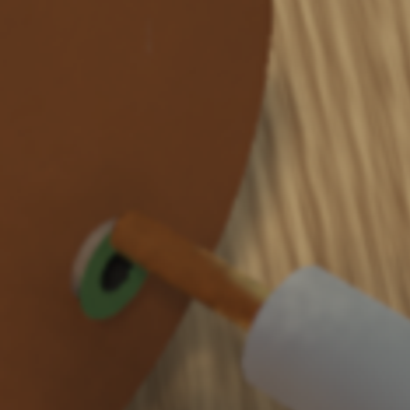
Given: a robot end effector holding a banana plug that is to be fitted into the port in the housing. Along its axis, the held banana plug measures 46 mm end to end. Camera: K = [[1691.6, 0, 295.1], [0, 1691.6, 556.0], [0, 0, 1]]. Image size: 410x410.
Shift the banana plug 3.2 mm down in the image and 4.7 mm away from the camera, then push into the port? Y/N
Yes. It's already straight, so go ahead.
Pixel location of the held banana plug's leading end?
(121, 228)
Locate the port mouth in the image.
(117, 269)
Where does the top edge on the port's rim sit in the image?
(130, 246)
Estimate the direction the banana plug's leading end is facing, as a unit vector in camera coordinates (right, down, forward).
[-0.78, -0.52, 0.36]
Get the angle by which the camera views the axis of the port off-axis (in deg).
59 degrees
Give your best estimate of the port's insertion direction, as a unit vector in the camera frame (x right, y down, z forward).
[-0.78, -0.52, 0.36]
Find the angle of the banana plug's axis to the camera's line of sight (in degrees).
58 degrees
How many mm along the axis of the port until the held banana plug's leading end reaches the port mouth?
1.2 mm
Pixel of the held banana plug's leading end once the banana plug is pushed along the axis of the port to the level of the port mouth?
(111, 221)
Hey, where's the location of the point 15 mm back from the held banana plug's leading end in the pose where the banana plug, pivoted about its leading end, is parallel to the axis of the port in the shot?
(257, 309)
